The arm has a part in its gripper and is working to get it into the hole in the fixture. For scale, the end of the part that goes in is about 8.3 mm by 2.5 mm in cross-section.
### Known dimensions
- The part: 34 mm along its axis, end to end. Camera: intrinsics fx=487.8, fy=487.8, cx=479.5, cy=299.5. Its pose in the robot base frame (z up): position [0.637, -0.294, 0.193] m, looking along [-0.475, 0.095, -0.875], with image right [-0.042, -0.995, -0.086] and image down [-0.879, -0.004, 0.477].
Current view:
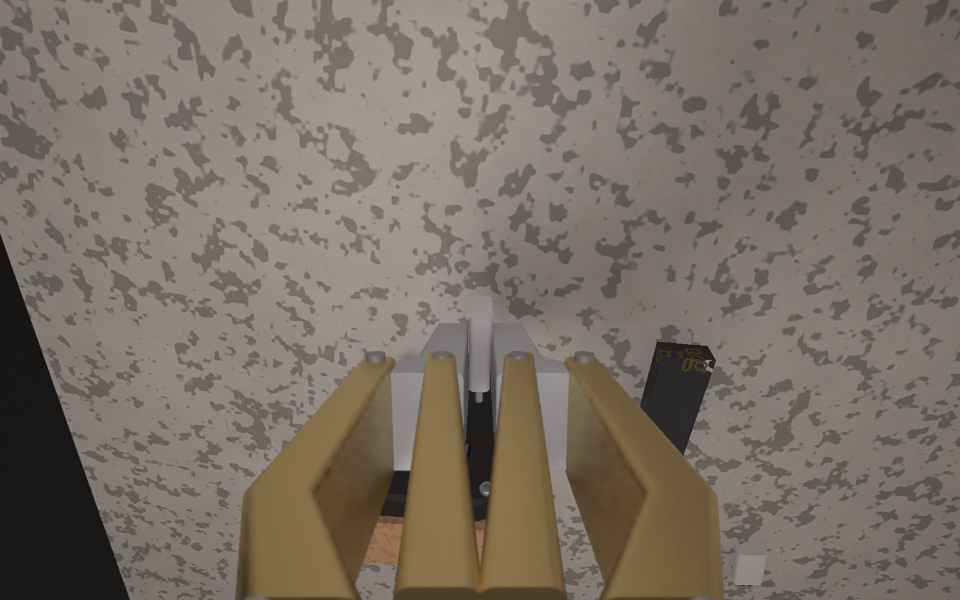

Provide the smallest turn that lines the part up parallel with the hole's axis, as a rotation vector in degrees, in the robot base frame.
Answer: [0, 0, 1]
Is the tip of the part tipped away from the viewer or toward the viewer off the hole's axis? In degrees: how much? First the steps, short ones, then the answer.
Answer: Tip at (478, 394)
30 mm back along its center line: (481, 317)
If it were straight, that would be at (478, 317)
The difference has a component of 0.2 px toward the viewer
At about 1.68 px/mm, that's 0.2 / 1.68 = 0.1 mm
Its rear end leans asin(0.1 / 30) = 0° that way
Final answer: 0 degrees
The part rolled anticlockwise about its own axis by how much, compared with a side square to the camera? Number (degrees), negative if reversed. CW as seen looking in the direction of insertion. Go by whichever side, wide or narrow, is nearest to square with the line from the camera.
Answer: 1
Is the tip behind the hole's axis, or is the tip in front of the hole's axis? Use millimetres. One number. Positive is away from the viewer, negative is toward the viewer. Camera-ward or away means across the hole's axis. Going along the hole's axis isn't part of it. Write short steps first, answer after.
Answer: Tip at (478, 394), hole at (466, 449)
Gap along the axis ≈ 23.9 mm
Pushed straight in, it lands at (478, 447)
Its miss has a component of 1.5 px away from the viewer
Scale that way ≈ 2.09 px/mm
Offset = 1.5 / 2.09 = 0.7 mm
Final answer: 0.7
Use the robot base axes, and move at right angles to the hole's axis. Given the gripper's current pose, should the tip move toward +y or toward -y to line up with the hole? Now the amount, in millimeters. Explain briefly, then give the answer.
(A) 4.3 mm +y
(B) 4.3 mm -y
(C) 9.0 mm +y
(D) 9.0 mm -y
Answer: Move to the right ≈ -4.4 mm, along [-0.04, -0.99, -0.11]
Move away from the viewer ≈ -0.7 mm, along [0.00, 0.11, -0.99]
y: -4.4 × -0.99 + -0.7 × 0.11 = 4.3 mm
Final answer: A
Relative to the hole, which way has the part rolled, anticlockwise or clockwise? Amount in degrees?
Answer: Anticlockwise, 5 degrees
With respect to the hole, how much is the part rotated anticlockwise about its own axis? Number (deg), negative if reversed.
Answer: 5
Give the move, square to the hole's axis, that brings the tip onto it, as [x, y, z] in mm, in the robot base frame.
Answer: [0.2, 4.3, 1.2]
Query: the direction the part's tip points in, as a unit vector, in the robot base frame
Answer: [-1.00, 0.07, 0.00]
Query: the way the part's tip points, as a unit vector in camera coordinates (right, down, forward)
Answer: [-0.03, 0.88, 0.48]
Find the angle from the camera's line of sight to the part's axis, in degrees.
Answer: 50 degrees
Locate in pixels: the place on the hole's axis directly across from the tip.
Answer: (465, 396)
